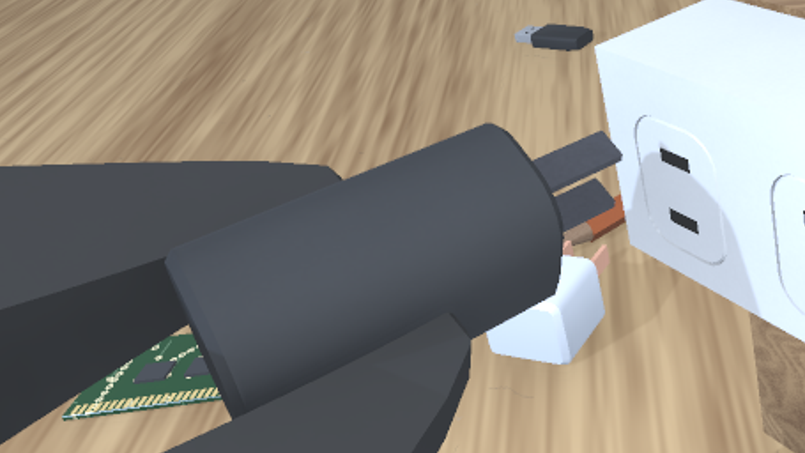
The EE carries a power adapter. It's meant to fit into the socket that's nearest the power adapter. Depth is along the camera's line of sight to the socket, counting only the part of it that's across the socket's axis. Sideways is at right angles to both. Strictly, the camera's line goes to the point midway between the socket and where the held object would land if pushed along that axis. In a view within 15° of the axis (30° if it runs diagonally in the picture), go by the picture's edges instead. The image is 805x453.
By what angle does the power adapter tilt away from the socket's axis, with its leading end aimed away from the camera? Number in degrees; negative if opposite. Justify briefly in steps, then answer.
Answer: Leading end at (609, 168)
50 mm back along its center line: (307, 310)
If it were straight, that would be at (318, 323)
The difference has a component of 5.3 px further from the camera
At about 1.54 px/mm, that's 5.3 / 1.54 = 3.4 mm
Its rear end leans asin(3.4 / 50) = 4° that way, so its leading end points nearer to the camera
=> -4
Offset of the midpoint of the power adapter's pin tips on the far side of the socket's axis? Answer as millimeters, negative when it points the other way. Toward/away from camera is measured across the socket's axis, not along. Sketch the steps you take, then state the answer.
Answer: Leading end at (609, 168), socket at (679, 191)
Gap along the axis ≈ 9.6 mm
Pushed straight in, it lands at (652, 145)
Its miss has a component of 1.3 px further from the camera
Scale that way ≈ 2.91 px/mm
Offset = 1.3 / 2.91 = 0.4 mm
=> 0.4
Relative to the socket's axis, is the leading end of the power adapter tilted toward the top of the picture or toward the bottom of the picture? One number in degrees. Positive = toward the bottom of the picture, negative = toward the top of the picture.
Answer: 3
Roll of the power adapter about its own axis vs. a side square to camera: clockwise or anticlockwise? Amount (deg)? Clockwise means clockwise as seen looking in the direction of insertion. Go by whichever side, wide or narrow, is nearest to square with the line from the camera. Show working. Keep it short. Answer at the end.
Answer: Across its leading end, its midline runs from (599, 156) to (620, 181)
Square to the camera, that would run from (602, 152) to (617, 185)
So it's rolled about 32° anticlockwise
=> anticlockwise, 32°
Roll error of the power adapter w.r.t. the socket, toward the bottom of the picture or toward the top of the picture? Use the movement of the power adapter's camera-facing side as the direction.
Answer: down
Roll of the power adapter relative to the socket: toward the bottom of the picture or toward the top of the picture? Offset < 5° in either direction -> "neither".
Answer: down
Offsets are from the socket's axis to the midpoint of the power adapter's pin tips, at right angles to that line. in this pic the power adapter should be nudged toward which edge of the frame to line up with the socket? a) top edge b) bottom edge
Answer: b
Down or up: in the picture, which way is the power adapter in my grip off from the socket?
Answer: up
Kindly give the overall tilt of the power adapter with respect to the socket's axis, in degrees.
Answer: 5°
